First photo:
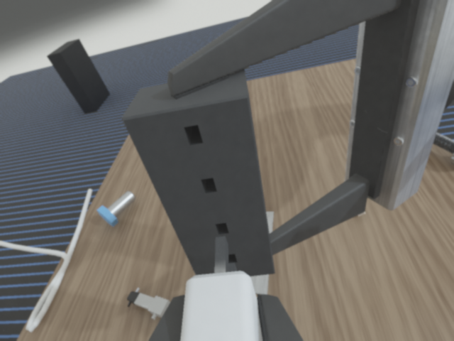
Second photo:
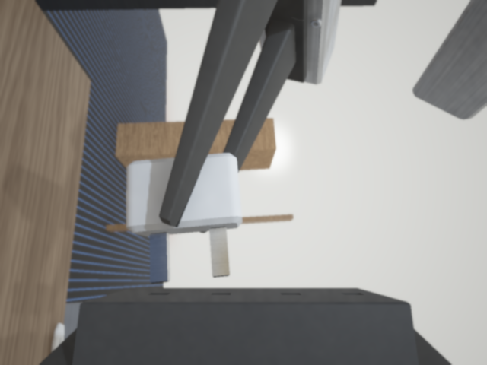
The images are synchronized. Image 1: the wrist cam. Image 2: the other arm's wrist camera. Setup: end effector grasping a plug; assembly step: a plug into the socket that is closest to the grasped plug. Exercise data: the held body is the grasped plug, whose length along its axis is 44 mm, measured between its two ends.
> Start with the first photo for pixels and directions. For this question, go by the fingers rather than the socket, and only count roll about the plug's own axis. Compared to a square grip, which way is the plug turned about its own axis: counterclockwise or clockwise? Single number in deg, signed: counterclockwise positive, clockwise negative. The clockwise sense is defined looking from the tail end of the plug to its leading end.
11
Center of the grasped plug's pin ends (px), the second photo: (191, 279)
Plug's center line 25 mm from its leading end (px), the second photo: (187, 211)
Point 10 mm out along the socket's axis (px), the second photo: (191, 264)
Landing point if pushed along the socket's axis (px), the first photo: (226, 244)
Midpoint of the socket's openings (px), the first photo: (227, 244)
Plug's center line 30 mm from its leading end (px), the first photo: (227, 329)
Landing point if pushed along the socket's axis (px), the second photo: (190, 293)
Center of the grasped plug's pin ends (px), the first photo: (226, 253)
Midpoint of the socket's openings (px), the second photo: (190, 293)
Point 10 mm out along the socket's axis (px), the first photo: (227, 264)
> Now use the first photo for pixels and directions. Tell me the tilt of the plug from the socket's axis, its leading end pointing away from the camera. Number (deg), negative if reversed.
-5
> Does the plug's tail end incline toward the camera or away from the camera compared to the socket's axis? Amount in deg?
Away, 5°
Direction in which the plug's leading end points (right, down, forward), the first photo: [-0.01, -0.69, 0.73]
